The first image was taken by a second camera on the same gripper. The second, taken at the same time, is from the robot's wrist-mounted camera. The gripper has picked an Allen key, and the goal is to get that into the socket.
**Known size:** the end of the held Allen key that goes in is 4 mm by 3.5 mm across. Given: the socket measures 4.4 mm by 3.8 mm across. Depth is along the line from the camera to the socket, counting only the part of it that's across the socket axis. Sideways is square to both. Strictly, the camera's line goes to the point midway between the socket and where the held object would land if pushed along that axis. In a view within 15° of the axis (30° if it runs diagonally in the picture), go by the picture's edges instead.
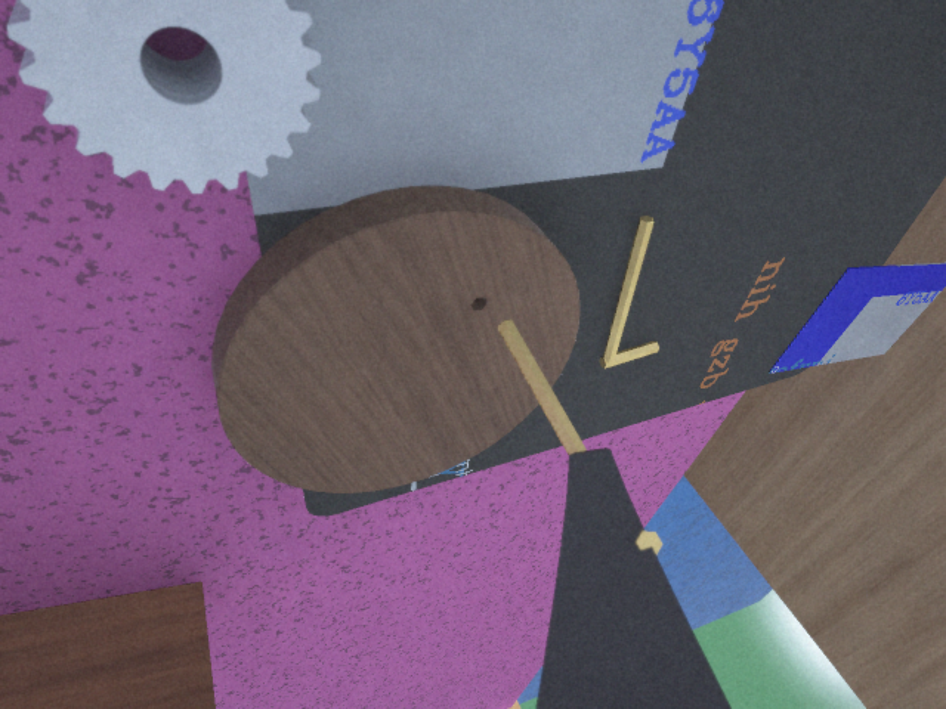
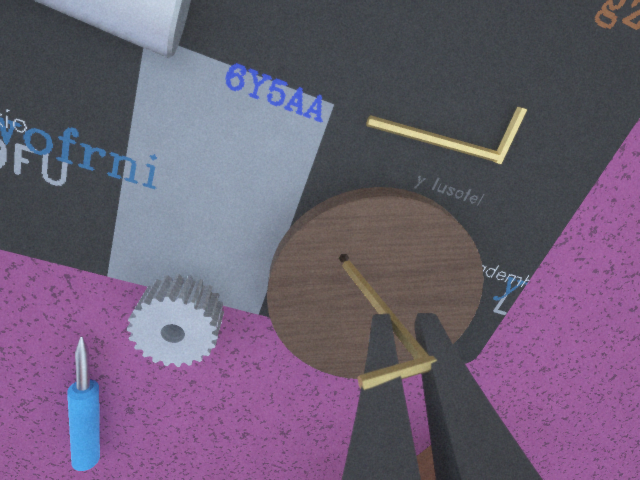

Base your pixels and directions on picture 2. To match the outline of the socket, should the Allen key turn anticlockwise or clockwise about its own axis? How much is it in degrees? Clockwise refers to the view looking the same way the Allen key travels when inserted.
0°
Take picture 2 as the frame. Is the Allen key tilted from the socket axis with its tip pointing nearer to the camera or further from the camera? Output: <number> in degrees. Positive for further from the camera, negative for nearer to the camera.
-5
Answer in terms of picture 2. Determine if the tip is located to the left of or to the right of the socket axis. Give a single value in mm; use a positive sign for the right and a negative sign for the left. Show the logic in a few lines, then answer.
Tip at (346, 264), socket at (343, 258)
Gap along the axis ≈ 9.2 mm
Pushed straight in, it lands at (343, 253)
Its miss has a component of 1.2 px to the right
Scale that way ≈ 2.5 px/mm
Offset = 1.2 / 2.5 = 0.5 mm
So: +0.5
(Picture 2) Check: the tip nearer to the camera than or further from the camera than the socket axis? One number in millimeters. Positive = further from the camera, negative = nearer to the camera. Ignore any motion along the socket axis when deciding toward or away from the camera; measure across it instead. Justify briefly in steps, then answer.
Picture 2: tip at (346, 264), socket at (343, 258)
Picture 1: tip at (504, 324), socket at (479, 304)
Let g be the gap along the axis, d the offset away from picture 2's camera, and s the offset to the right in picture 2
s ≈ 0.5 mm
In picture 2 it looks 2.6 mm out along the axis: 0.49 g + 0.87 d = 2.6
In picture 1 it looks 6.9 mm out along the axis: 0.73 g + 0.03 d + 0.69 s = 6.9
Solving: g = 9.1 mm, d = -2.1 mm
So: -2.1
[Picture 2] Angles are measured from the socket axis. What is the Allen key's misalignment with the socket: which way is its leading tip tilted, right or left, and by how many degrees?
Left, 15 degrees
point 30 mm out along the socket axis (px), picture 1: (538, 394)
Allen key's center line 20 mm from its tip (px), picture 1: (547, 399)
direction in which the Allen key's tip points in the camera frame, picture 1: [-0.42, -0.81, 0.41]
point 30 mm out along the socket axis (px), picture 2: (354, 301)
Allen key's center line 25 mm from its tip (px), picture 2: (376, 301)
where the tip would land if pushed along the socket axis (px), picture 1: (487, 299)
